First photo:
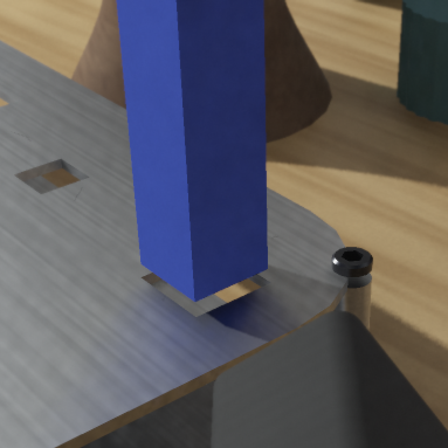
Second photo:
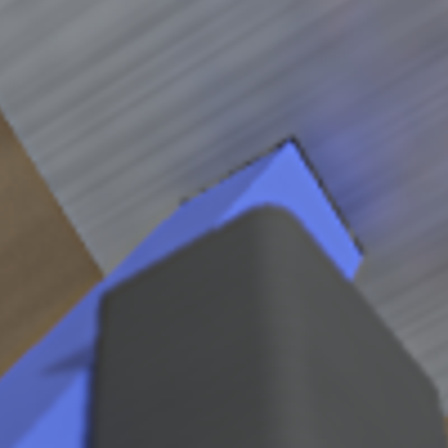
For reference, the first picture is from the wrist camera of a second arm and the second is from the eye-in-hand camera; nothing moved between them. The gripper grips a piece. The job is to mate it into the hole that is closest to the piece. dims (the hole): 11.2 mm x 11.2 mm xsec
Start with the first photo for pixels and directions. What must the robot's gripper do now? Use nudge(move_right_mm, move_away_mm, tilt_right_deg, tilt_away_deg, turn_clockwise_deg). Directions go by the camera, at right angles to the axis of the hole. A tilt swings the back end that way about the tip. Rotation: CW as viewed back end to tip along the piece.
nudge(0.1, -0.1, 0, 0, 0)
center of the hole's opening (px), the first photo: (205, 280)
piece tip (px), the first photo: (204, 269)
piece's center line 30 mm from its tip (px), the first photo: (190, 25)
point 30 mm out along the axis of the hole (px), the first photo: (193, 39)
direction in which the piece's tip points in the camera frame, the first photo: [0.02, 0.82, 0.57]
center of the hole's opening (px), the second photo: (272, 227)
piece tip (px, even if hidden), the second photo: (270, 230)
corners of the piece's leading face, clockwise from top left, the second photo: (186, 207), (290, 147), (355, 253), (251, 311)
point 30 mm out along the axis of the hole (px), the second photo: (183, 347)
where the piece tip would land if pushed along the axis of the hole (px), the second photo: (273, 226)
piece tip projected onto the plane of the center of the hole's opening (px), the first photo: (204, 279)
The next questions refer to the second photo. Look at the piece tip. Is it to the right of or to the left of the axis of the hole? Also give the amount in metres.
right, 0.0001 m
